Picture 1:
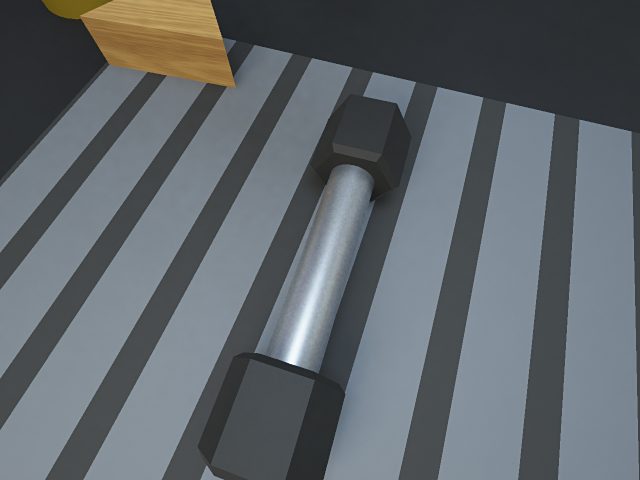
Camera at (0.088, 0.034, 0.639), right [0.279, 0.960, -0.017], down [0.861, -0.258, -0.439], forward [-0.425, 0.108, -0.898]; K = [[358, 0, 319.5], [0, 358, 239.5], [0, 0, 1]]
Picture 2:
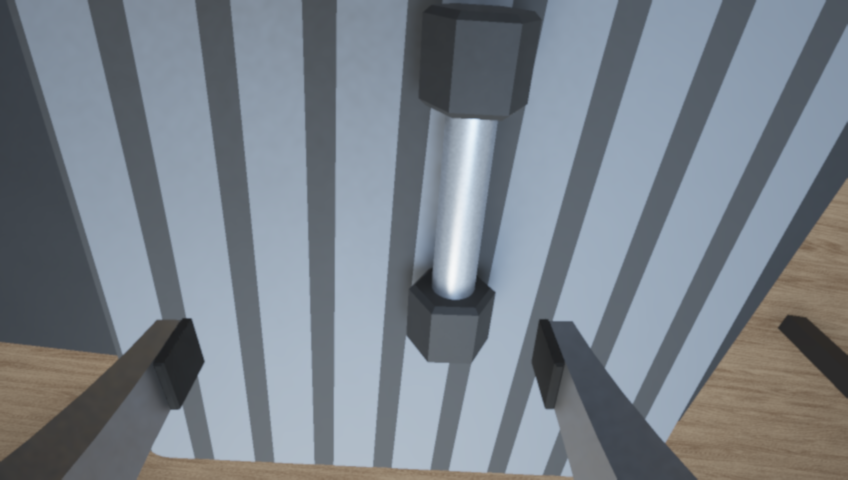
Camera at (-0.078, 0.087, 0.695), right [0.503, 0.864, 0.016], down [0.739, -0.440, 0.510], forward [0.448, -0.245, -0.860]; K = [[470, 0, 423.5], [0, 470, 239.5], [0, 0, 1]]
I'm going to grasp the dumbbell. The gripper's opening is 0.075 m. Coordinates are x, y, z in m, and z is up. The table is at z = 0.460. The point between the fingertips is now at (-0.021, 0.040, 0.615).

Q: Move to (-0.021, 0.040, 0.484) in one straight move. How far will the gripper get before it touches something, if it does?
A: About 0.122 m
